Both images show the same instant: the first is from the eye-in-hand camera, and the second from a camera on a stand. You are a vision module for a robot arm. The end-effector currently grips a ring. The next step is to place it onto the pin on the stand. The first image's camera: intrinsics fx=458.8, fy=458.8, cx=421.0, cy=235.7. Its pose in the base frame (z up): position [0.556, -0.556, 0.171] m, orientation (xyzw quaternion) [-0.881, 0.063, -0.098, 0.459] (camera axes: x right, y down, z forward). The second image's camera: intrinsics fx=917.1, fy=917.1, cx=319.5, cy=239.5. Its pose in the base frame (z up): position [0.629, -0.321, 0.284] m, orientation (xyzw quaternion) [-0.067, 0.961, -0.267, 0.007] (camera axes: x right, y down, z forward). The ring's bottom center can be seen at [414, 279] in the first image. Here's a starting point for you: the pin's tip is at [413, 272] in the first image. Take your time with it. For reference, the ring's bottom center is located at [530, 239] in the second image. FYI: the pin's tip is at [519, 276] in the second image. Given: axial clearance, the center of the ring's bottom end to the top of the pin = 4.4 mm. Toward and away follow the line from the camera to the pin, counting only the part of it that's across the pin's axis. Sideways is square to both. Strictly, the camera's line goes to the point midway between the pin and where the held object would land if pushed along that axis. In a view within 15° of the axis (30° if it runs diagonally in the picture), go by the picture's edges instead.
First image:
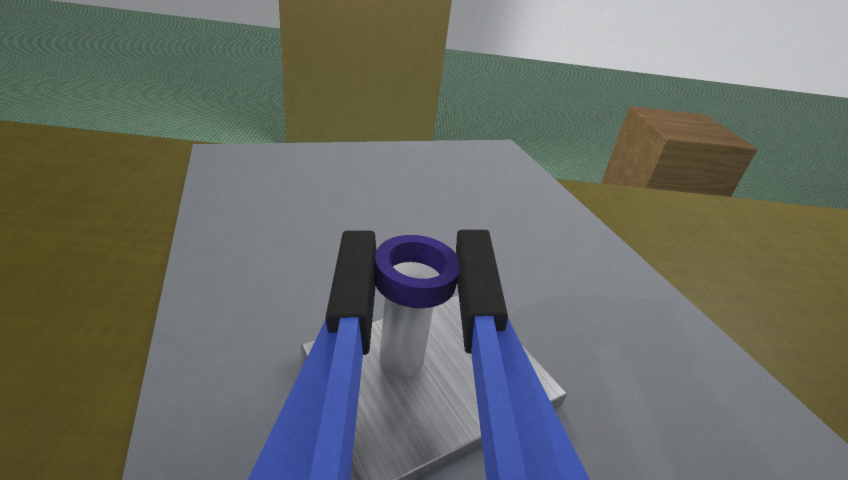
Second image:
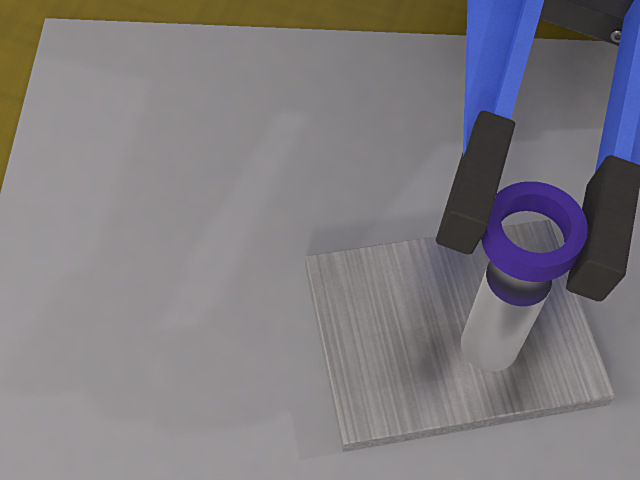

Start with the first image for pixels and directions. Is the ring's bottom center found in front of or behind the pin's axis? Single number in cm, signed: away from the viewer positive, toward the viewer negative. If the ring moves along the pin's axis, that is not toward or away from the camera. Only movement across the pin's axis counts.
-0.92
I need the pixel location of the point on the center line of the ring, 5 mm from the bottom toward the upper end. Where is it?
[416, 267]
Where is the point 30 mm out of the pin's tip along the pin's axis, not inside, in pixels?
[424, 192]
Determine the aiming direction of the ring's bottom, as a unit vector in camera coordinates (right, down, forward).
[-0.14, 0.82, 0.56]
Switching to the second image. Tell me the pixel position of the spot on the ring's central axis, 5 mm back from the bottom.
[534, 229]
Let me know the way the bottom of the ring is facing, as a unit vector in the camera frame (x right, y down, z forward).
[0.00, 0.52, 0.85]
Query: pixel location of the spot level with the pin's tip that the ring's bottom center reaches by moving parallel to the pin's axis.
[526, 247]
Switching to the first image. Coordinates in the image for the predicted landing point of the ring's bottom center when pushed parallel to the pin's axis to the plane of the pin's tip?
[413, 290]
